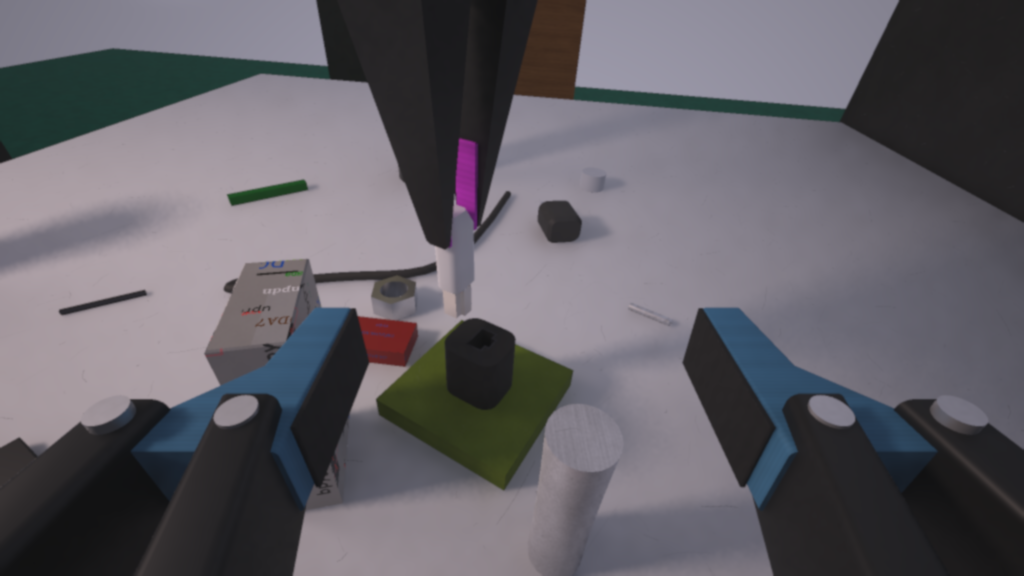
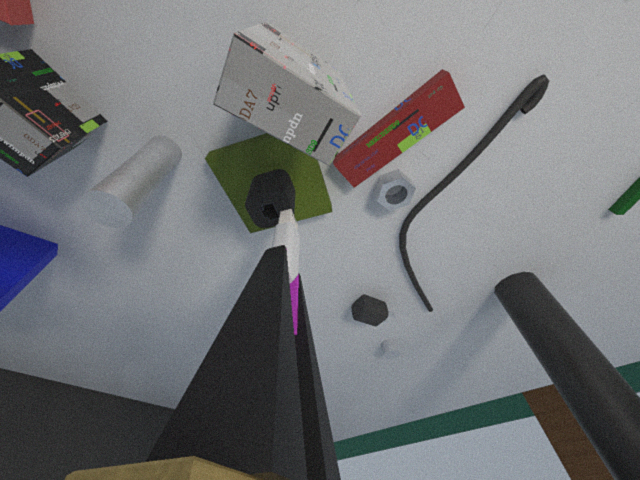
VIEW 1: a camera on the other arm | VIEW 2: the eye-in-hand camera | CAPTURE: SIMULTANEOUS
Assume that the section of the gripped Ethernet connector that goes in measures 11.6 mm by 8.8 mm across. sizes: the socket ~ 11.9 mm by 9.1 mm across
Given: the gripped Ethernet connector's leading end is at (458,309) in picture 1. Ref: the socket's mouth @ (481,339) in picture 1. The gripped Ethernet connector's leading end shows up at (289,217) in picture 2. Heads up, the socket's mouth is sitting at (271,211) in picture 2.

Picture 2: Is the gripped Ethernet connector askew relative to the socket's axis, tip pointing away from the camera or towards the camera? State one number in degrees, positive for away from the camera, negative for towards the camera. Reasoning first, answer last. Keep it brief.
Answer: Tip at (289,217)
20 mm back along its center line: (287,238)
If it were straight, that would be at (287,239)
The difference has a component of 1.1 px towards the camera
At about 1.37 px/mm, that's 1.1 / 1.37 = 0.8 mm
Its back end leans asin(0.8 / 20) = 2° that way, so its tip points away from the camera
So: 2
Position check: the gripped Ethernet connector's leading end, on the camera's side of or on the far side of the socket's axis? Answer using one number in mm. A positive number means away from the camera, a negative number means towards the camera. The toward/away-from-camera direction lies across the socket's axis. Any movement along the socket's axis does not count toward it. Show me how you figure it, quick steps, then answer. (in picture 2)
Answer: Picture 2: tip at (289,217), socket at (271,211)
Picture 1: tip at (458,309), socket at (481,339)
Let g be the gap along the axis, d the offset away from picture 2's camera, and s the offset to the right in picture 2
s ≈ 11.7 mm
In picture 2 it looks 1.6 mm out along the axis: 0.58 g + 0.81 d - 0.05 s = 1.6
In picture 1 it looks -10.7 mm across the axis (right is positive): 0.87 d - 0.5 s = -10.7
Solving: g = 11.6 mm, d = -5.6 mm
So: -5.6
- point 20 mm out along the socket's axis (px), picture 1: (482,304)
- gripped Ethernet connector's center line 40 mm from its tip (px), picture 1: (453,232)
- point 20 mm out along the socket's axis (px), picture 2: (267,231)
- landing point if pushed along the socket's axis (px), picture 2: (290,207)
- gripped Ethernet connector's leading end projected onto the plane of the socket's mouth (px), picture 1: (458,327)
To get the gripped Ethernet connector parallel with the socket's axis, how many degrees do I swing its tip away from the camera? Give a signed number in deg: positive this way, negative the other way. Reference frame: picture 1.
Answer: -2
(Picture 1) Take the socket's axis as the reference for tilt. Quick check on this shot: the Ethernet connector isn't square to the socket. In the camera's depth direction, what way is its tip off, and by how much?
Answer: Away from the camera, 2°
